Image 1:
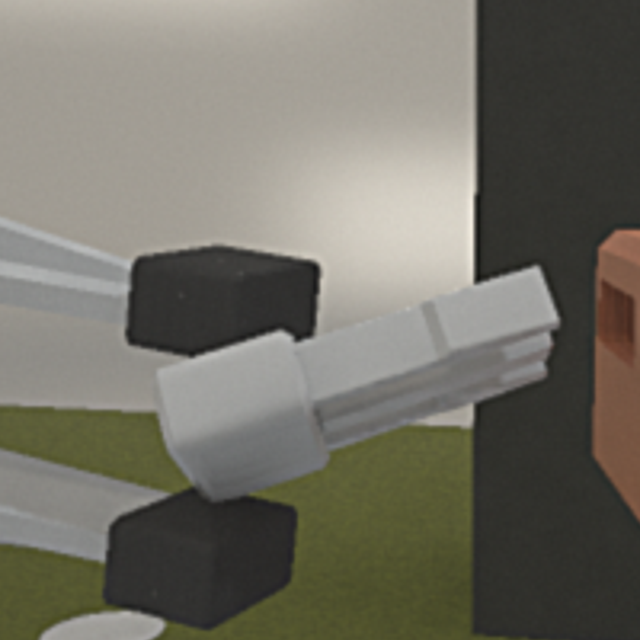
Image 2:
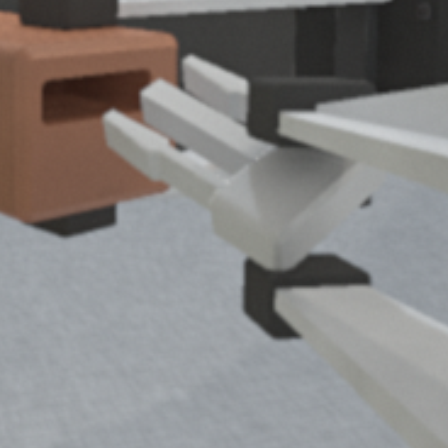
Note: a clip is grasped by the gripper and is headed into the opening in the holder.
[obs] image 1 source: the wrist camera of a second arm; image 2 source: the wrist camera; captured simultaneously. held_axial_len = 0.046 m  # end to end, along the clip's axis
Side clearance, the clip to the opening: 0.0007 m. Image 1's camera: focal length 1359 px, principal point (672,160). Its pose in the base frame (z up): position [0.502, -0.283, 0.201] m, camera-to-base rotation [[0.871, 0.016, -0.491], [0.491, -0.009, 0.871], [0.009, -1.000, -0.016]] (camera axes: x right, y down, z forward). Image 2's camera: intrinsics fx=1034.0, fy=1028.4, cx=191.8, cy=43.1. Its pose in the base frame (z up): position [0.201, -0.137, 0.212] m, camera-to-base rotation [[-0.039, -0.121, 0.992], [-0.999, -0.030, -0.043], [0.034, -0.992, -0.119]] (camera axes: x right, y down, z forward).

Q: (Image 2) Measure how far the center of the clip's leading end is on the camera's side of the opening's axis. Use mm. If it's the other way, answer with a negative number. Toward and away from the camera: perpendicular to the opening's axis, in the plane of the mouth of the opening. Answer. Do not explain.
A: -4.4
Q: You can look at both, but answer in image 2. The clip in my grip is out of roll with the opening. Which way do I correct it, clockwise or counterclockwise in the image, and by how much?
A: Clockwise, by 26°.
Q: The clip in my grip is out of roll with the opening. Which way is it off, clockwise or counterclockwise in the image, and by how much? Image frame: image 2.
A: Counterclockwise, by 26°.
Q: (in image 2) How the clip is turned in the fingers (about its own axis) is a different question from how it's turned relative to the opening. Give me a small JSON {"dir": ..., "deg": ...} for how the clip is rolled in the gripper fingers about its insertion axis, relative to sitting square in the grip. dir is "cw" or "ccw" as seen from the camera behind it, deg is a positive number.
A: {"dir": "ccw", "deg": 32}
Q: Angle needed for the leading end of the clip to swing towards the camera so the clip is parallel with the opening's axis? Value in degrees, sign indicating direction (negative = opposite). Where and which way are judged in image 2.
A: -10
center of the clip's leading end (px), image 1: (542,324)
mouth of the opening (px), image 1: (615,321)
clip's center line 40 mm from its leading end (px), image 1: (228,428)
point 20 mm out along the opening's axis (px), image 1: (464,321)
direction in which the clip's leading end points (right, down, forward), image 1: [0.92, -0.28, 0.29]
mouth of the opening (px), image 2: (98,96)
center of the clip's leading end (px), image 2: (150,99)
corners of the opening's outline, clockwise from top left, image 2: (41,80), (151,68), (151,110), (41,127)
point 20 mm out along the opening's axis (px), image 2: (166,110)
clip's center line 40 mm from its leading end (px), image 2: (310,194)
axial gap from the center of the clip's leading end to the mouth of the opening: 10.4 mm
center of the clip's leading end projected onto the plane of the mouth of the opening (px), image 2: (116,93)
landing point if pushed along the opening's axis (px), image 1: (621,324)
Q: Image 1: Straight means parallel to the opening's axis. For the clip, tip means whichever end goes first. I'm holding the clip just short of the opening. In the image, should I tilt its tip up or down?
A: Down
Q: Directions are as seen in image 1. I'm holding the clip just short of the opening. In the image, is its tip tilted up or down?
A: Up
